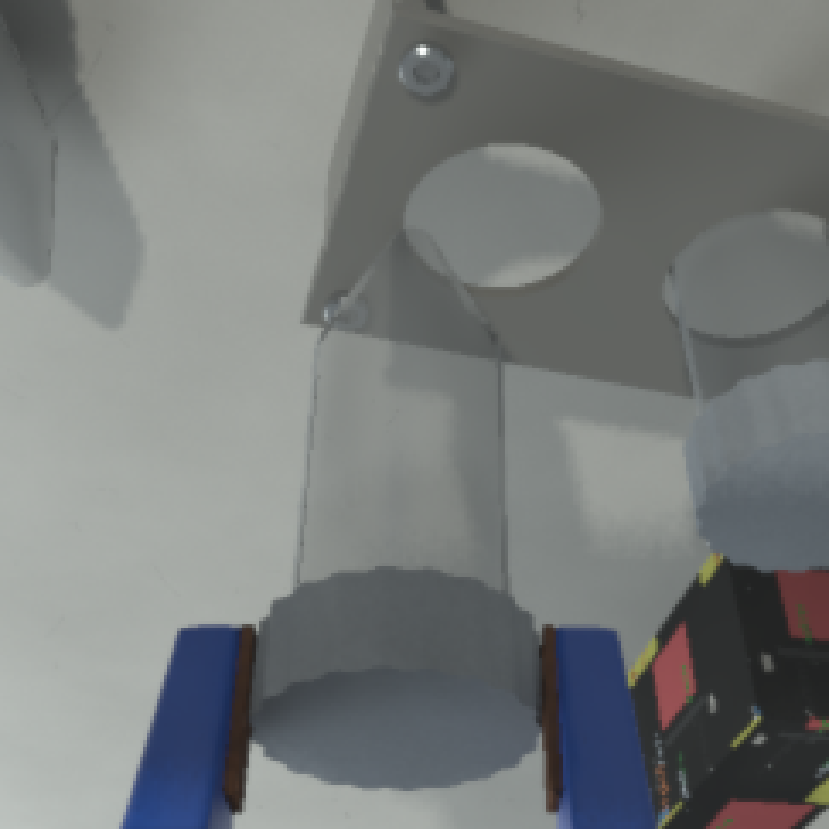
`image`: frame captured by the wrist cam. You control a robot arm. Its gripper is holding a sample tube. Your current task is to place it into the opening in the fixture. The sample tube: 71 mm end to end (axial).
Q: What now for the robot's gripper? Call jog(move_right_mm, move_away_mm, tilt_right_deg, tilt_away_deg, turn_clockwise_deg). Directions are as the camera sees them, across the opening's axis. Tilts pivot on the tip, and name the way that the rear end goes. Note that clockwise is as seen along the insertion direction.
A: jog(12.2, -2.1, 2, -2, 0)
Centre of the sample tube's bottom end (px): (412, 243)
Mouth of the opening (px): (502, 226)
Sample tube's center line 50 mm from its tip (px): (402, 559)
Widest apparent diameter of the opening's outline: 199 px
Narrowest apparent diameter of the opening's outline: 153 px
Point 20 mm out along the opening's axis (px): (511, 333)
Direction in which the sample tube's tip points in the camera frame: [-0.01, -0.80, 0.60]
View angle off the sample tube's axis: 43 deg

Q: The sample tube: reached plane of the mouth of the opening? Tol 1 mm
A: Yes
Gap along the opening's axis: 0.3 mm
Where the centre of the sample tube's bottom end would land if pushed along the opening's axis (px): (412, 242)
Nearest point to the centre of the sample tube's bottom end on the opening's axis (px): (503, 227)
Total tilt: 3 deg
